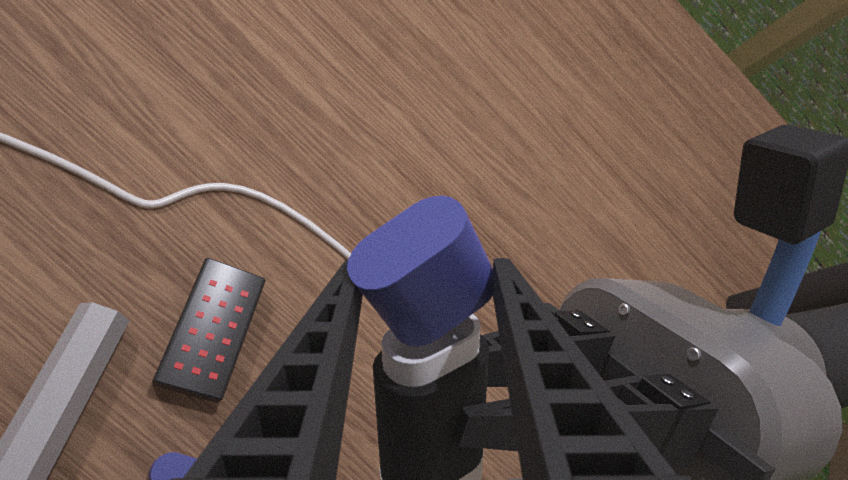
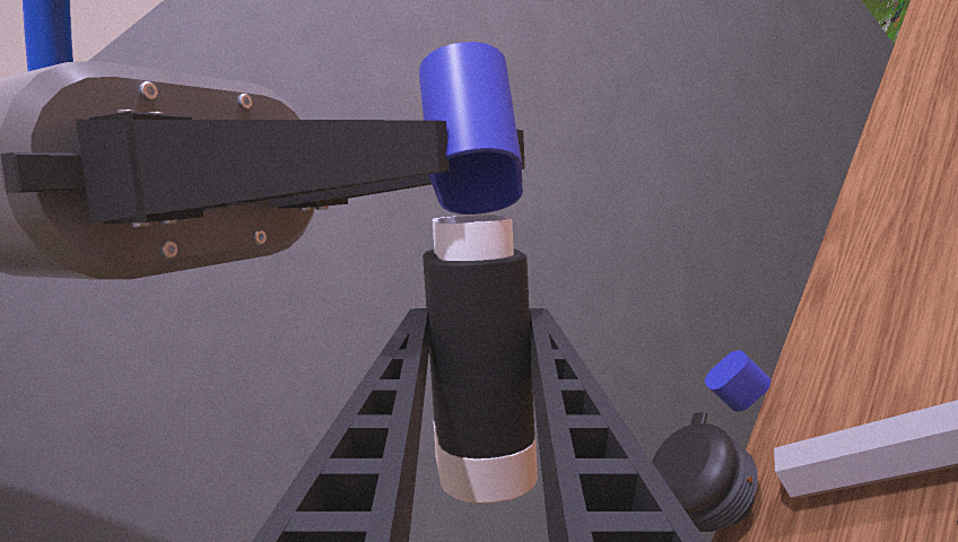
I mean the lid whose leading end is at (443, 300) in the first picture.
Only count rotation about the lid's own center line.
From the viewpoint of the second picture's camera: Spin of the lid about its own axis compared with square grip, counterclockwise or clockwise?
clockwise
